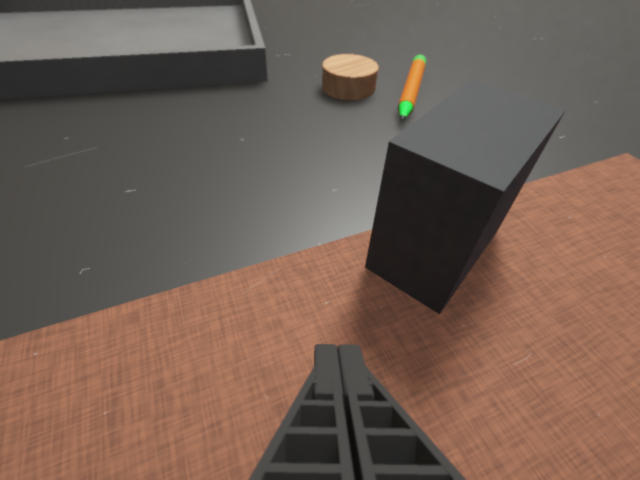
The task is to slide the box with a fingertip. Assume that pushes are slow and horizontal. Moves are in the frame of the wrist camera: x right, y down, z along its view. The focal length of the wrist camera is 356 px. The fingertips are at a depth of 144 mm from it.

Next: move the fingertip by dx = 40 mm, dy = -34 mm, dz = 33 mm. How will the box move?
It slides along with almost no turn.

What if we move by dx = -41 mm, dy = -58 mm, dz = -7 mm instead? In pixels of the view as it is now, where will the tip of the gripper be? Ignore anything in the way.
(231, 210)

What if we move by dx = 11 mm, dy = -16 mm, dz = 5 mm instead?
(363, 314)
